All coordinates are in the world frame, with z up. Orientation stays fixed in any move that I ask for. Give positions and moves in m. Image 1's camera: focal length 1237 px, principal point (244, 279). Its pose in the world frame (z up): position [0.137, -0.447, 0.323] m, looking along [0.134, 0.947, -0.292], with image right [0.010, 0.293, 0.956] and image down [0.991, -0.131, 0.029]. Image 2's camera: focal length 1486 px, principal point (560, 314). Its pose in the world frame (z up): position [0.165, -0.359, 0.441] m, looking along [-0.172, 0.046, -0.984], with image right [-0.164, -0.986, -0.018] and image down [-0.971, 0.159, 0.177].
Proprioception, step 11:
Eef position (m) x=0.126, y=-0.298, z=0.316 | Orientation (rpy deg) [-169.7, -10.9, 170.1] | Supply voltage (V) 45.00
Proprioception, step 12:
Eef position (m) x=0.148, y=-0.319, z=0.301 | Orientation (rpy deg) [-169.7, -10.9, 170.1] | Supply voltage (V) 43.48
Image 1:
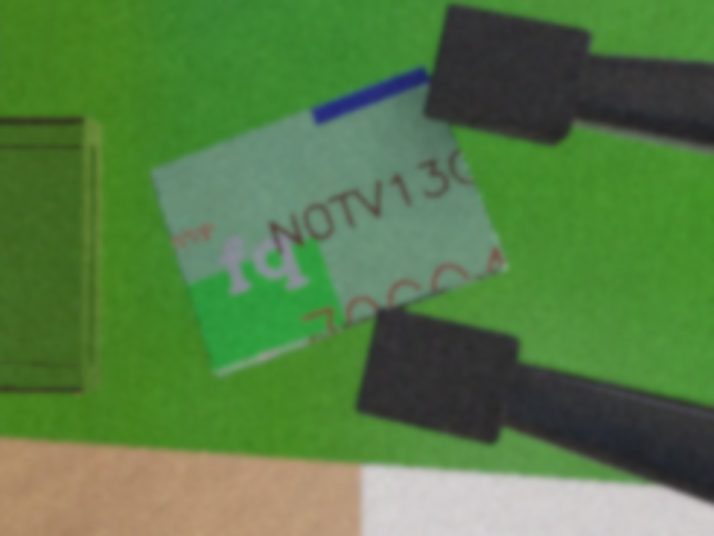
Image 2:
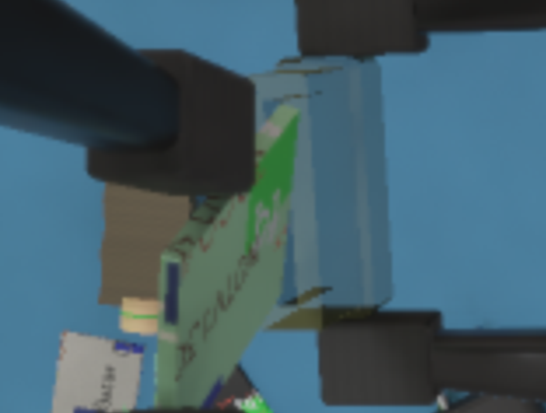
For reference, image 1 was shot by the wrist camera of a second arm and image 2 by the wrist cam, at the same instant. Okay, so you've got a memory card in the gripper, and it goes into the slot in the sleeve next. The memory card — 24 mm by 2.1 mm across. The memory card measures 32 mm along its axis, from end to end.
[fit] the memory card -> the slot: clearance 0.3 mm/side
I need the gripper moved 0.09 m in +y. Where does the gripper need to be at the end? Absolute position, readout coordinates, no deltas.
x=0.148, y=-0.229, z=0.301

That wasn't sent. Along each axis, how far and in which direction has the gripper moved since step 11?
x=0.022, y=-0.021, z=-0.015
